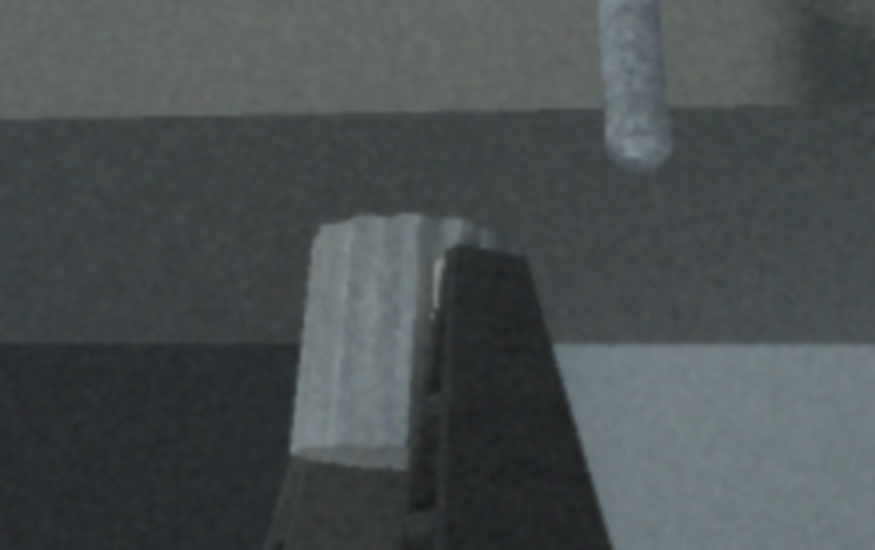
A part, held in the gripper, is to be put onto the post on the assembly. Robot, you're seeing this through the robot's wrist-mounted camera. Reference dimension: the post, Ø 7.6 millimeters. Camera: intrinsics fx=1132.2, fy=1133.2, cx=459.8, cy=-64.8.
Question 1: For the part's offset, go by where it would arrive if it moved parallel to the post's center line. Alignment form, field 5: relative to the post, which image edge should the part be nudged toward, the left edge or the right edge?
Right edge
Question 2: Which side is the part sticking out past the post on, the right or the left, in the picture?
left
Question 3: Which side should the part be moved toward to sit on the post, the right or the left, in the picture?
right
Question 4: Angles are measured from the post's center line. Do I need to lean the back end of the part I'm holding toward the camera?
Yes.
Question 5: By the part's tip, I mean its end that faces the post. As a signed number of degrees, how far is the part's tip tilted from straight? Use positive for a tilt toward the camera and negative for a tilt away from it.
+3°
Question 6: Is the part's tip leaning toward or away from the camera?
It's leaning toward the camera.
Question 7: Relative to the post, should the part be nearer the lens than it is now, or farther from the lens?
Farther
